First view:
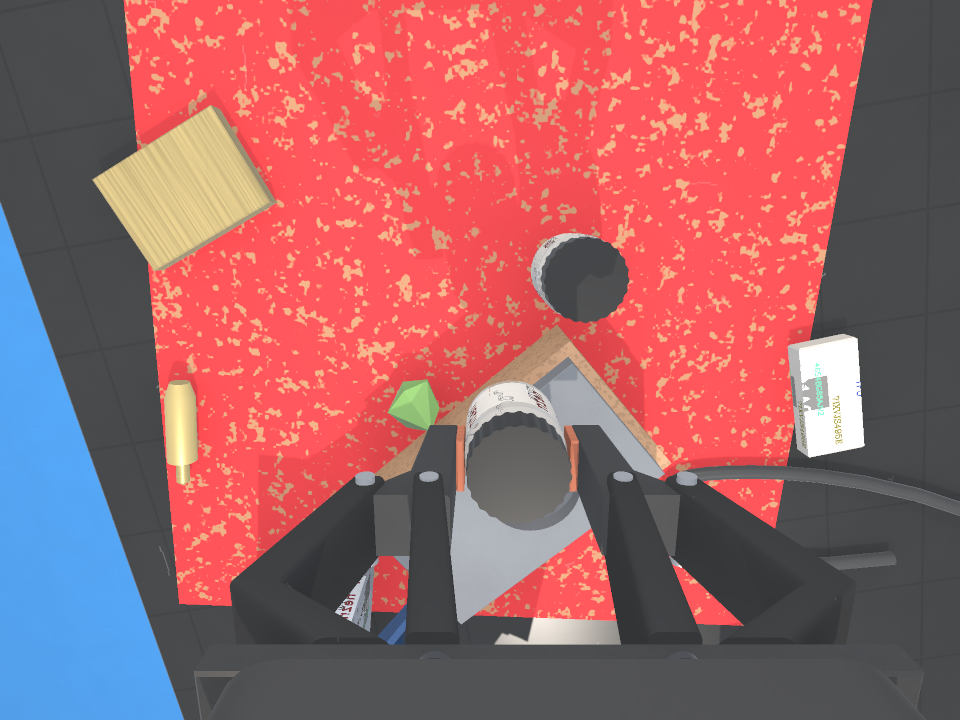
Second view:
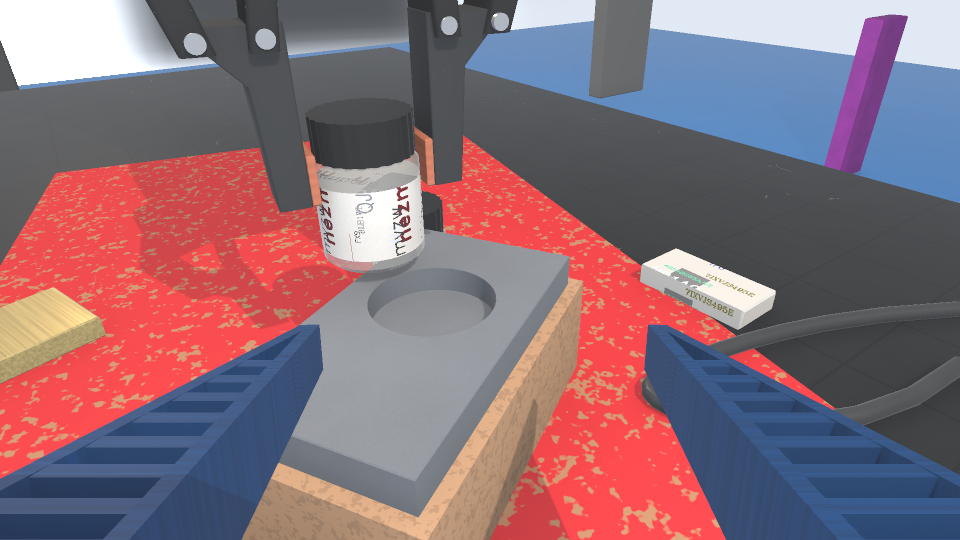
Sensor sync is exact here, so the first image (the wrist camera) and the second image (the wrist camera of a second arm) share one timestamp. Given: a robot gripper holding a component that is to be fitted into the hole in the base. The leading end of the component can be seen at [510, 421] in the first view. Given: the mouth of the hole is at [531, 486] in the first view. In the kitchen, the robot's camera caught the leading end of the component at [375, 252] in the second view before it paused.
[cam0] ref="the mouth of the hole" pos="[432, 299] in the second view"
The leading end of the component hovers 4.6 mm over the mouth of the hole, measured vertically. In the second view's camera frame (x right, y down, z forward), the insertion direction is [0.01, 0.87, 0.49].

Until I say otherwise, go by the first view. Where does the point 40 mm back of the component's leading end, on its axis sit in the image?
[518, 468]
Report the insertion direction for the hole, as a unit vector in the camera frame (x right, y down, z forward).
[0.00, -0.23, 0.97]
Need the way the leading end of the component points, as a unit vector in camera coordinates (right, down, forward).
[0.00, -0.23, 0.97]
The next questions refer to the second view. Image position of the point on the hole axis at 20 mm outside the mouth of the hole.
[428, 236]
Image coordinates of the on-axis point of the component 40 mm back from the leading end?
[361, 126]
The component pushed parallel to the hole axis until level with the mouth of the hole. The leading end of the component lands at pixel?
[377, 264]
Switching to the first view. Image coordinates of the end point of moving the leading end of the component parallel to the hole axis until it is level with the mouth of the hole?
[509, 416]
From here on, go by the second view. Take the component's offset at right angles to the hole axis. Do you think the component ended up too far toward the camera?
No
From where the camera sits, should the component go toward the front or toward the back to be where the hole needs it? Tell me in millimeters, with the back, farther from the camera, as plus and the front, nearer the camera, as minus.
-23.8 mm
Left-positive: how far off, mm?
15.5 mm
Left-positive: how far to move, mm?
-15.5 mm
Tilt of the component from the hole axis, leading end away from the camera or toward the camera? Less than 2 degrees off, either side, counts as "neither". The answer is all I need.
neither
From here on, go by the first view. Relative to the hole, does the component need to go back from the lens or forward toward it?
Back from the lens, 28.2 mm.
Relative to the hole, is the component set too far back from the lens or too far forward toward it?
Too far forward toward the lens, 28.2 mm.
